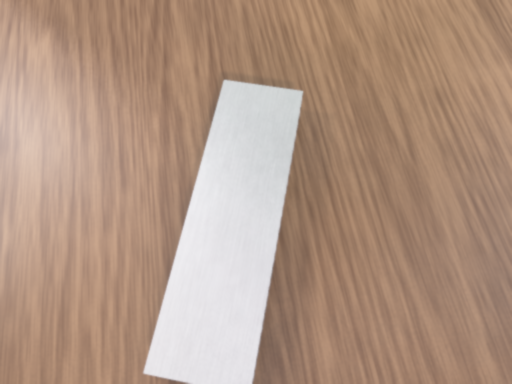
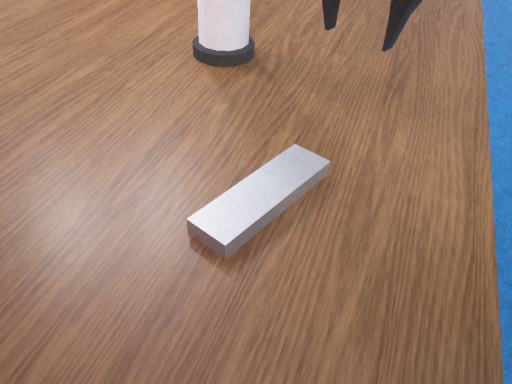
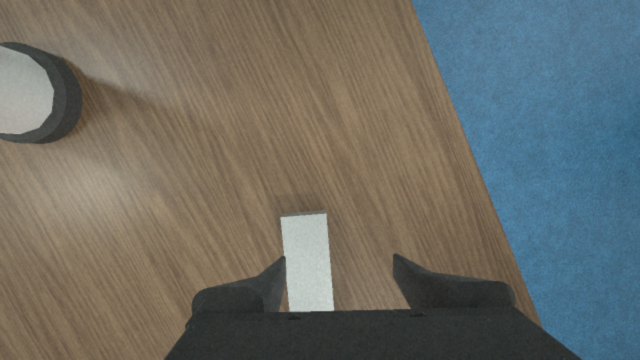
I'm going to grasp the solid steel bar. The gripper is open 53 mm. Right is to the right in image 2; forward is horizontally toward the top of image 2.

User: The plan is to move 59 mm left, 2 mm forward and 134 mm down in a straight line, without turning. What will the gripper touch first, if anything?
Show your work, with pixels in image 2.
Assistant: Path of the gripper's tip: (357, 38) to (274, 165)
Height above the table: 142 mm to 8 mm
After 137 mm, a finger hits the solid steel bar at (297, 174).
Answer: The solid steel bar
